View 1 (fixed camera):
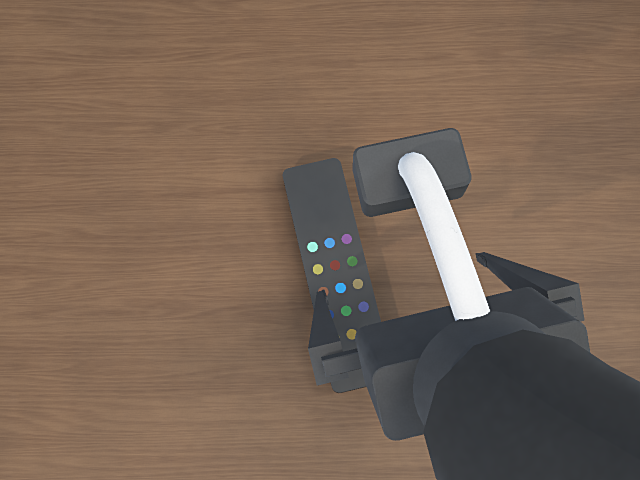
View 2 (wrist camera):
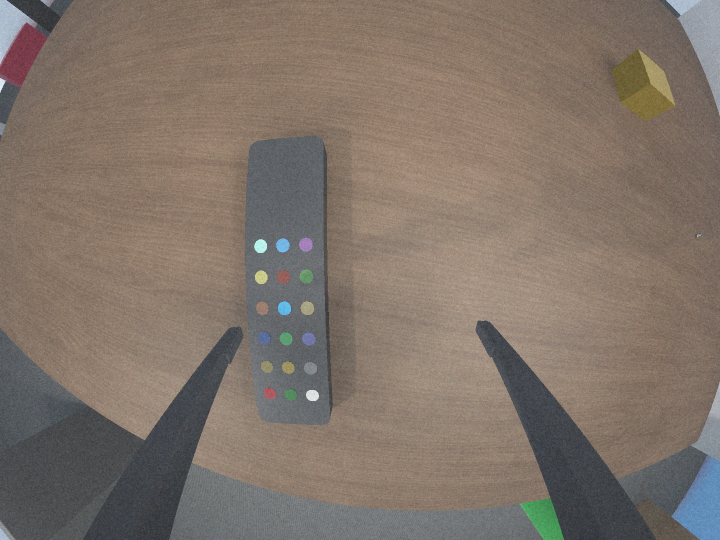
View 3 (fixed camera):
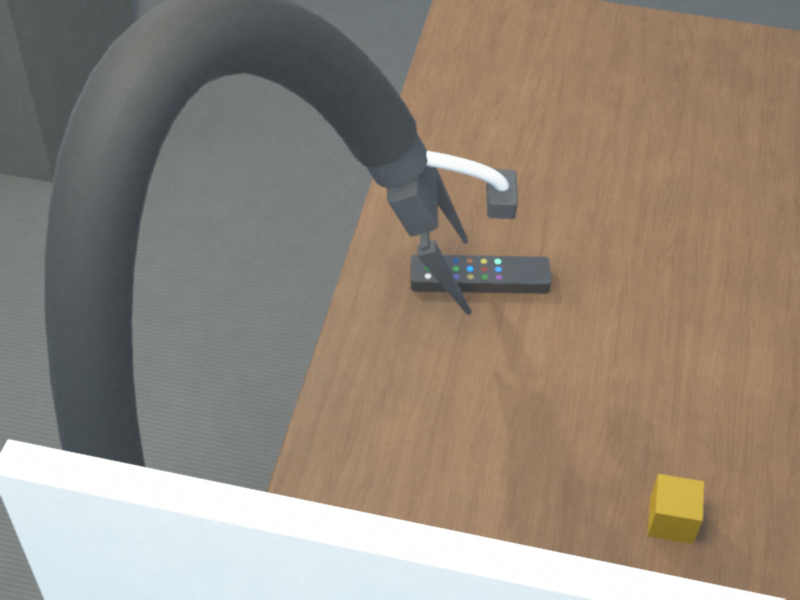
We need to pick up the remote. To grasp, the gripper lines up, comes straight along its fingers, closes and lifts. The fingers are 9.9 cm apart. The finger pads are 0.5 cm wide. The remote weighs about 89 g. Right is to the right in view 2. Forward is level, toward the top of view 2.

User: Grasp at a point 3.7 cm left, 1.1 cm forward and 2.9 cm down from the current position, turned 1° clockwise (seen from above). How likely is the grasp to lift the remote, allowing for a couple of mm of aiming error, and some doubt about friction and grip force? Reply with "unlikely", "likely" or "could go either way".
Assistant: could go either way
